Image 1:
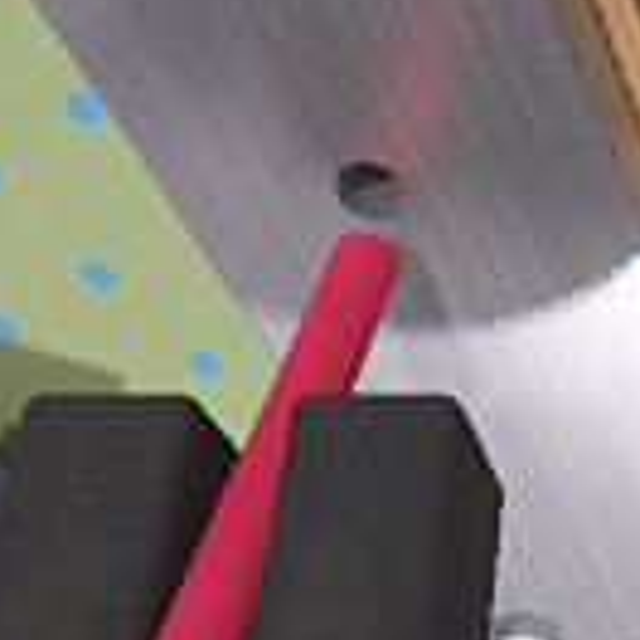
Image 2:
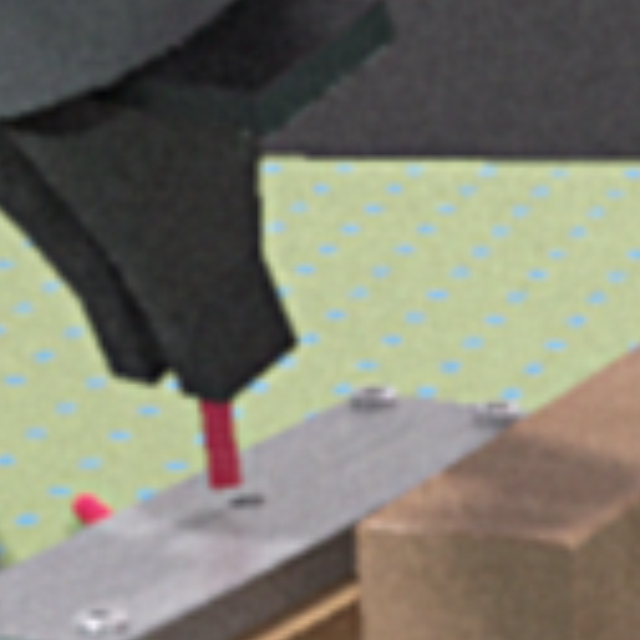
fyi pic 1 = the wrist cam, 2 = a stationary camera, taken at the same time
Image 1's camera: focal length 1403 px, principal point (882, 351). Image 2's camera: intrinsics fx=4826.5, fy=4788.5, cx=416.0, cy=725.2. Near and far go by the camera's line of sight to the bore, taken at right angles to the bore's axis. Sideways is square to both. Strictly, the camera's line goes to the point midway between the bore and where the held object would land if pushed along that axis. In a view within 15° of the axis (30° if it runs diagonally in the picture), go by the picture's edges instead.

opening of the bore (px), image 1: (370, 191)
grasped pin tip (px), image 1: (367, 258)
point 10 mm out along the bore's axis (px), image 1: (335, 283)
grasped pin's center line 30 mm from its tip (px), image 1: (216, 620)
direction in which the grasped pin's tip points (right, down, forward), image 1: [0.00, -0.68, 0.73]
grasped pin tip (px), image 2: (226, 484)
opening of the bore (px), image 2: (246, 501)
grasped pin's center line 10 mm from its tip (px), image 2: (216, 412)
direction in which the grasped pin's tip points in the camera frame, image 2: [0.11, 0.94, 0.34]
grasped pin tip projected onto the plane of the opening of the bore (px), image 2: (227, 507)
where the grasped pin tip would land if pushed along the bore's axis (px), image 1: (378, 229)
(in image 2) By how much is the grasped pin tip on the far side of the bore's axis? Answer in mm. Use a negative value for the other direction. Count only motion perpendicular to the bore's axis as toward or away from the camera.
-2.0
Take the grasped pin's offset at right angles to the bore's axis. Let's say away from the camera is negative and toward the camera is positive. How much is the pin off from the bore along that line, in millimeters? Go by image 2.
+2.0 mm
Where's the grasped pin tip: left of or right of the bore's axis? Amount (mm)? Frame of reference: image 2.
left, 2.6 mm
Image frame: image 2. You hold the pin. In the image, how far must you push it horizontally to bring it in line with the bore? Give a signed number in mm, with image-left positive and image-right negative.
-2.6 mm
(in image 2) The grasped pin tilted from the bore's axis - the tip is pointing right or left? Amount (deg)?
right, 3°
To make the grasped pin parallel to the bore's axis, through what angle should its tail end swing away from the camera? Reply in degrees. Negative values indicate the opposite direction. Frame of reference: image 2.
-1
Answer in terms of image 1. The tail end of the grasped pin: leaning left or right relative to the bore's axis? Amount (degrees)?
left, 2°
